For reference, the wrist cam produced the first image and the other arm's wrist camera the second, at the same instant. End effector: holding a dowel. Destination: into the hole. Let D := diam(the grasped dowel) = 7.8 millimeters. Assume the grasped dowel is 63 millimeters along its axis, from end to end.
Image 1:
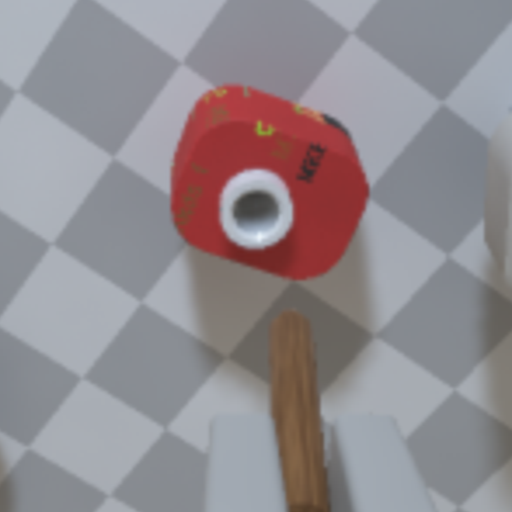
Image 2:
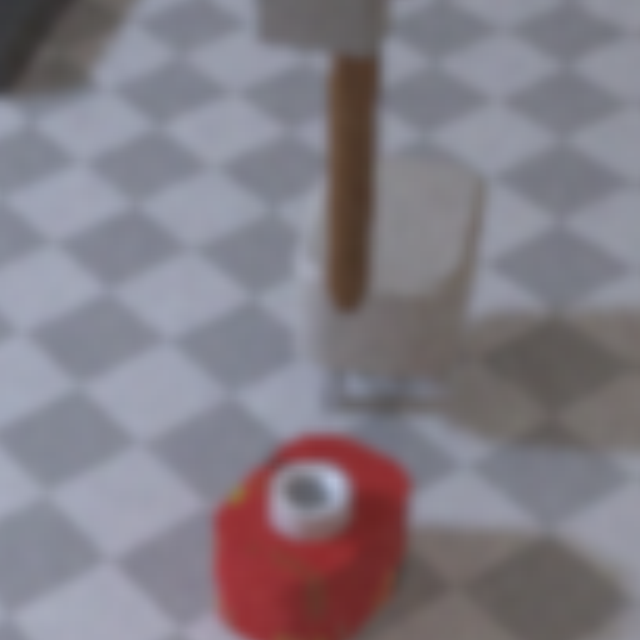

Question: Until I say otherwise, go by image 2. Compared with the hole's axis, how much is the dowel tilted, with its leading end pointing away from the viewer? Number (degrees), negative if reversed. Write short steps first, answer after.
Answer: Leading end at [347, 306]
30 mm back along its center line: [352, 146]
If it were straight, that would be at [354, 140]
The difference has a component of 5.2 px toward the viewer
At about 3.75 px/mm, that's 5.2 / 3.75 = 1.4 mm
Its tail end leans asin(1.4 / 30) = 3° that way, so its leading end points away from the viewer
Final answer: 3

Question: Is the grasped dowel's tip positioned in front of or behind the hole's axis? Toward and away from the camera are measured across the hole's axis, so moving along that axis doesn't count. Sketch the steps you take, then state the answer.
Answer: Image 2: leading end at [347, 306], hole at [310, 489]
Image 1: leading end at [289, 320], hole at [256, 214]
Let g be the gap along the axis, d the offset away from image 2's camera, and s the offset to the right in image 2
s ≈ 5.4 mm
In image 2 it looks 30.3 mm out along the axis: 0.73 g + 0.69 d - 0.01 s = 30.3
In image 1 it looks 3.1 mm across the axis (right is positive): 1.0 d + 0.07 s = 3.1
Solving: g = 39.0 mm, d = 2.7 mm
Final answer: Behind

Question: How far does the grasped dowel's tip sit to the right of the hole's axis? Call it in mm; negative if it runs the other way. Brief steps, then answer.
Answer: Leading end at [347, 306], hole at [310, 489]
Gap along the axis ≈ 39.3 mm
Pushed straight in, it lands at [339, 480]
Its miss has a component of 28.8 px to the right
Scale that way ≈ 5.33 px/mm
Offset = 28.8 / 5.33 = 5.4 mm
Final answer: 5.4

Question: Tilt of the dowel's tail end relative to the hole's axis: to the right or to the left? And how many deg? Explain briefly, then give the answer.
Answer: Leading end at [347, 306]
30 mm back along its center line: [352, 146]
If it were straight, that would be at [354, 140]
The difference has a component of 2.2 px to the left
At about 6.65 px/mm, that's 2.2 / 6.65 = 0.3 mm
Its tail end leans asin(0.3 / 30) = 1° that way, so its leading end points to the right
Final answer: 1° left
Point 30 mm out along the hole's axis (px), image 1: [265, 275]
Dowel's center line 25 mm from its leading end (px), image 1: [294, 389]
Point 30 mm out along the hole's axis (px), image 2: [313, 361]
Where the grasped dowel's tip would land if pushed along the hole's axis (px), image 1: [275, 235]

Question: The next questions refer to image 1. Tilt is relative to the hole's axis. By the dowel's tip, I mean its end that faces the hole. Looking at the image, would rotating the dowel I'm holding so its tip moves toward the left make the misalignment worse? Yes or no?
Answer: No
